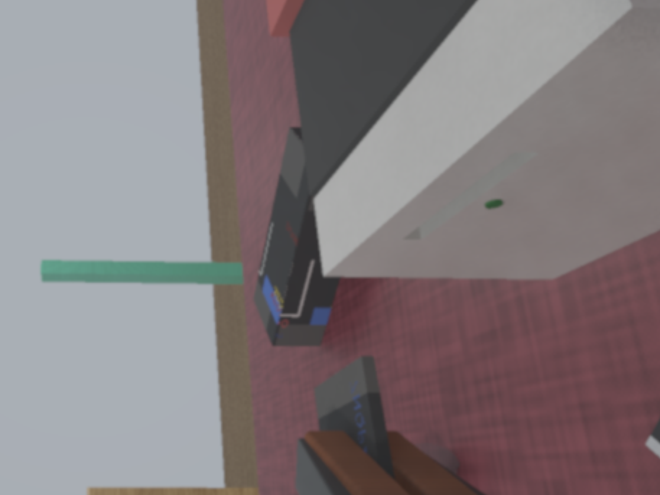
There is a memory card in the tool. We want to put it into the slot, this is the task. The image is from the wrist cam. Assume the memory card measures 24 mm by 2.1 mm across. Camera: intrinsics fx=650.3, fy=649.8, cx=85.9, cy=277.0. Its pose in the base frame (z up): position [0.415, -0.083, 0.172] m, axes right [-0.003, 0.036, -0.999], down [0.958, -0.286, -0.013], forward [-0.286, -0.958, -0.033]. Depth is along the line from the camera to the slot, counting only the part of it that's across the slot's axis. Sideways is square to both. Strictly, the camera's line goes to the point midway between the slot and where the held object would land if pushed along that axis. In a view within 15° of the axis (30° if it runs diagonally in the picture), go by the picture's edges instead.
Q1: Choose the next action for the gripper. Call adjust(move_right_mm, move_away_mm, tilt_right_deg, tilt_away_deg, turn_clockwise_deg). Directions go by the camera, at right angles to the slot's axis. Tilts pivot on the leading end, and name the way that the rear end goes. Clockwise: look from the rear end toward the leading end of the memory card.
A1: adjust(19.8, -37.6, -1, 3, 2)
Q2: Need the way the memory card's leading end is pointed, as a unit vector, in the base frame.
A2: [-1.00, -0.10, 0.00]
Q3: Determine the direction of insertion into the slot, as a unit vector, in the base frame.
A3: [-1.00, -0.05, 0.00]
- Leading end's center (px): [341, 373]
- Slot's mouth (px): [461, 202]
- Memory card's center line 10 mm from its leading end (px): [349, 428]
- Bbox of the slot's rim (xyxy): [402, 152, 539, 239]
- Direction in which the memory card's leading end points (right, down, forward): [0.00, -0.93, 0.38]
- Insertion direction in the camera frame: [0.00, -0.94, 0.33]
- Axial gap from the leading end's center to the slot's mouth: 13.7 mm
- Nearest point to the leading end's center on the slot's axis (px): [482, 305]
